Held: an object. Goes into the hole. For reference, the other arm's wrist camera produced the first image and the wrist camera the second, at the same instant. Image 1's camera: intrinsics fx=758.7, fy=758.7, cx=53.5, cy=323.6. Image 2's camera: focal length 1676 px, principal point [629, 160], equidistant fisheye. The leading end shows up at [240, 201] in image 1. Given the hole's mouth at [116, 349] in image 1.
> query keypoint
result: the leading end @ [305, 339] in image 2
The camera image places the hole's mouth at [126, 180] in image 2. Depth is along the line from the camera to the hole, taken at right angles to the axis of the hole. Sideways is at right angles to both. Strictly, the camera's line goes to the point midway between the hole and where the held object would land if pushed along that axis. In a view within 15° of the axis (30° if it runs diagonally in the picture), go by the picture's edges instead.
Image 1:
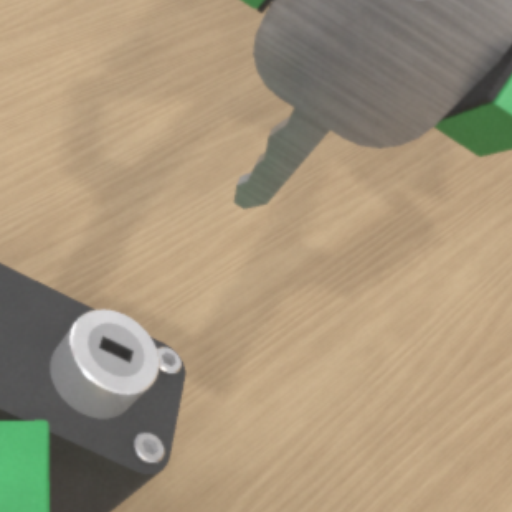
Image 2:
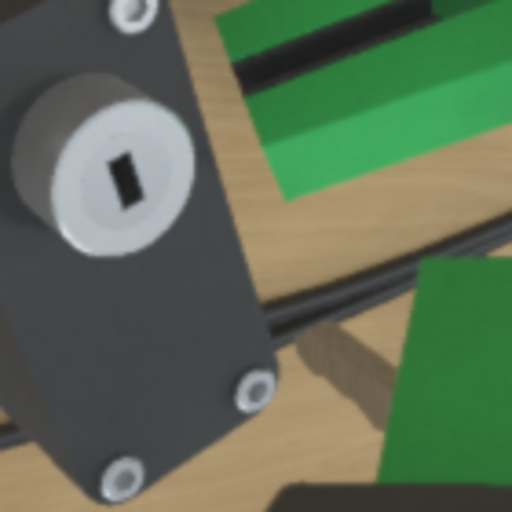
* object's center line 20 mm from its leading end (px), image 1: [318, 106]
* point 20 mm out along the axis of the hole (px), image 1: [164, 293]
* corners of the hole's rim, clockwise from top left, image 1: [102, 335], [133, 350], [130, 363], [98, 348]
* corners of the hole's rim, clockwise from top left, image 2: [106, 162], [129, 149], [145, 198], [123, 211]
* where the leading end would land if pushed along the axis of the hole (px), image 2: [99, 188]
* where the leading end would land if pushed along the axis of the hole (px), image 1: [124, 338]

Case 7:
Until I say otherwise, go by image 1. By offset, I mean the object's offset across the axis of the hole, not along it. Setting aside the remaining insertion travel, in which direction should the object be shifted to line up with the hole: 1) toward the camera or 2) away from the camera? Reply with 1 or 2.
1

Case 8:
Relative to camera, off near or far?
Far

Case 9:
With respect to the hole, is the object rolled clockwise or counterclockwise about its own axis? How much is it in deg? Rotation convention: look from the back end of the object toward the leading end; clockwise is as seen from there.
8° clockwise

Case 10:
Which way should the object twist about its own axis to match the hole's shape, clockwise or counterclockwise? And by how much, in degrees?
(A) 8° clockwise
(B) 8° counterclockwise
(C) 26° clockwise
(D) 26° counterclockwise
B

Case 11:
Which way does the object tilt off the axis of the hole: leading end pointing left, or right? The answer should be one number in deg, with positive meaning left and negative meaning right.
-1

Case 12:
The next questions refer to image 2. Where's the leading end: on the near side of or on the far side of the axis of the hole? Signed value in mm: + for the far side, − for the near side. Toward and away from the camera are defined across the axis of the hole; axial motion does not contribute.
-2.5
